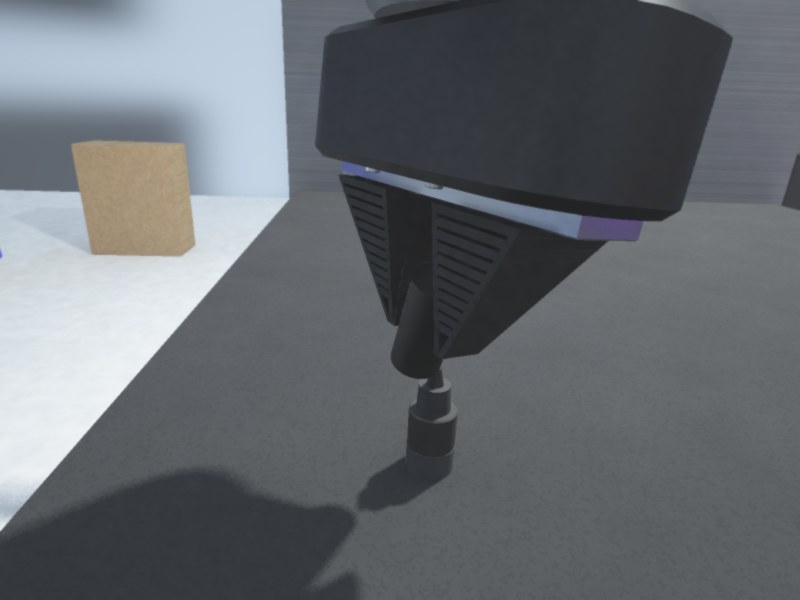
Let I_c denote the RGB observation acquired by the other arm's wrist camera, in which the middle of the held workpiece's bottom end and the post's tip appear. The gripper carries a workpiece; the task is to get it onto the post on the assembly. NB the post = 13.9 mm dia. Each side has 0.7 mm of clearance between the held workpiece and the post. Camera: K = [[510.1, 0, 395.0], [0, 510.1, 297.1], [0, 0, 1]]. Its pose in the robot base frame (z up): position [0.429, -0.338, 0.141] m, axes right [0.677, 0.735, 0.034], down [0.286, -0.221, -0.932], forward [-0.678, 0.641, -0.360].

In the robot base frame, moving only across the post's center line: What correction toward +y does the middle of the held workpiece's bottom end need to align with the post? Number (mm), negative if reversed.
9
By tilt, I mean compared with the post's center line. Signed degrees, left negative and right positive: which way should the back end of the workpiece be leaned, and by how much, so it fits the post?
-11.0°
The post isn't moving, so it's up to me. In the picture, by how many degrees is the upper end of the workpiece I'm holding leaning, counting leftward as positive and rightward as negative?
-11.0°
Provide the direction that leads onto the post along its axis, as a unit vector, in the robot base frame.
[0.00, 0.00, -1.00]
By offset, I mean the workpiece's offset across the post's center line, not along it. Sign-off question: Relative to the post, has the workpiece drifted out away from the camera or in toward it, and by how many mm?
In toward the camera, 5 mm
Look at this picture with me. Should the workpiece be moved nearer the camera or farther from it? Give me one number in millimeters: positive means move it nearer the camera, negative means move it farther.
-5 mm
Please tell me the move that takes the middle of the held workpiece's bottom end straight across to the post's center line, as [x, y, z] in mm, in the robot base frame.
[2.5, 9.2, 0.0]
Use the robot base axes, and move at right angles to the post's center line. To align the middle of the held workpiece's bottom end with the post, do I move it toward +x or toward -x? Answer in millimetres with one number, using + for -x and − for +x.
-2
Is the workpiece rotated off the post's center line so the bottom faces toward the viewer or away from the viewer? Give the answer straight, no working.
away
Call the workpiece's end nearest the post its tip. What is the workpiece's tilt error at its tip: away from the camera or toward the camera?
The tip is off by 15.3° away from the camera.
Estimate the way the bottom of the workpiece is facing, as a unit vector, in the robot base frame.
[-0.32, 0.06, -0.95]
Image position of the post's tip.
(436, 367)
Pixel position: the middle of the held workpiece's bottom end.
(415, 360)
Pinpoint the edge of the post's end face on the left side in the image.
(430, 367)
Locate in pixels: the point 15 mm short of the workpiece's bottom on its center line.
(424, 330)
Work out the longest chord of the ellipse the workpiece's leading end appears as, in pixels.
51
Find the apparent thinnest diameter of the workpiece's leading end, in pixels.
35
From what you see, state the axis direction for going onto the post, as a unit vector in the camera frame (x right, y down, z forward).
[-0.03, 0.93, 0.36]
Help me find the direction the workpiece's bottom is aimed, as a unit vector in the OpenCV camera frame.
[-0.20, 0.78, 0.60]
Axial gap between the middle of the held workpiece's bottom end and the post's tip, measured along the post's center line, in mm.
5 mm
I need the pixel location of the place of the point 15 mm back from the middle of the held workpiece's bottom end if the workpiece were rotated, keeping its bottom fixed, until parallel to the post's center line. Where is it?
(417, 323)
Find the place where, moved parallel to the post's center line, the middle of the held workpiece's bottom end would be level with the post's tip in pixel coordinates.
(414, 372)
